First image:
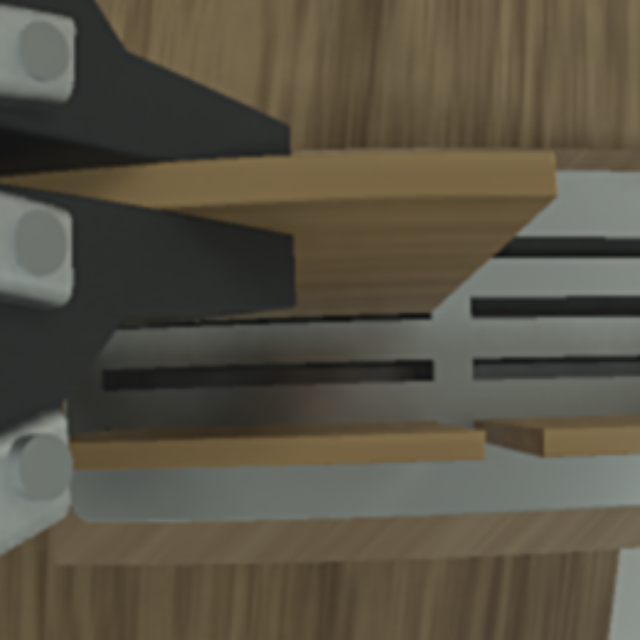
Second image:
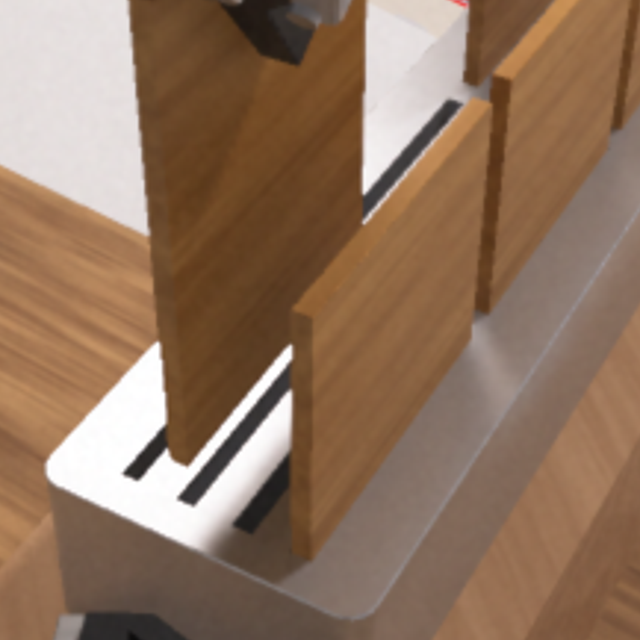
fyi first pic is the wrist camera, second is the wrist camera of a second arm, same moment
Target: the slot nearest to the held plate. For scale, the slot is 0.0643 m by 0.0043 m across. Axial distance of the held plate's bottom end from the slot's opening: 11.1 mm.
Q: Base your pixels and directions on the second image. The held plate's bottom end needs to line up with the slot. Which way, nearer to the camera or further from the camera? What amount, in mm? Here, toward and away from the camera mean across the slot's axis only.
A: 1.1 mm further
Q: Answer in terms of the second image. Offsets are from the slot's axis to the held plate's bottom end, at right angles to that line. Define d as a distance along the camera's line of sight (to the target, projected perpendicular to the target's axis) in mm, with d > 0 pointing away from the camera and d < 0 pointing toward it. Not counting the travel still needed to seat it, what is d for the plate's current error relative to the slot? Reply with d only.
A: -1.1
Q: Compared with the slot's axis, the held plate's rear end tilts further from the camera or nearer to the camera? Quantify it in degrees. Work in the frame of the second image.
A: 0°
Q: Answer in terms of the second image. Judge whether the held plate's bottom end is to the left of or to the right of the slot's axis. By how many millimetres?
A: 0.6 mm left
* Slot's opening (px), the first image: (264, 313)
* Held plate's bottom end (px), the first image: (254, 307)
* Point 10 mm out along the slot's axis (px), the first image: (261, 308)
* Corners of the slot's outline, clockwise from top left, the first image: (101, 309), (431, 297), (432, 319), (101, 330)
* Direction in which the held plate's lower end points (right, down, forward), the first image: [0.03, -0.01, 1.00]
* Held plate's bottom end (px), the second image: (271, 353)
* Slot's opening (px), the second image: (275, 392)
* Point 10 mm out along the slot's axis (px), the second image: (275, 353)
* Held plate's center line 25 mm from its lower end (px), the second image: (268, 249)
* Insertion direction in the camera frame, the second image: [0.03, 0.76, 0.65]
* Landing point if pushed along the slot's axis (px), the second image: (272, 396)
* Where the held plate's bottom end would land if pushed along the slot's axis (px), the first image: (258, 313)
